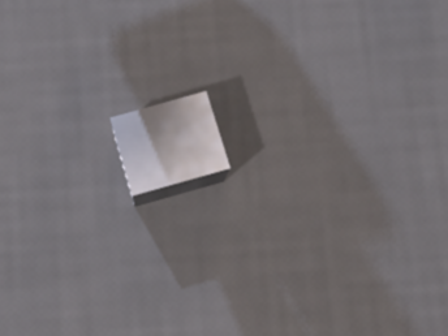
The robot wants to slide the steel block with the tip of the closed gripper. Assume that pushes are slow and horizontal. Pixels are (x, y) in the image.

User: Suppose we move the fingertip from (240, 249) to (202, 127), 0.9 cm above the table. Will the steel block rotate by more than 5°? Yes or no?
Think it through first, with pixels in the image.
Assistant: In the image, it goes mostly up.
The center of mass is at (169, 151).
The push's line passes right of the center of mass.
Pushing up, right of the center of mass, turns it counterclockwise.
Answer: Yes
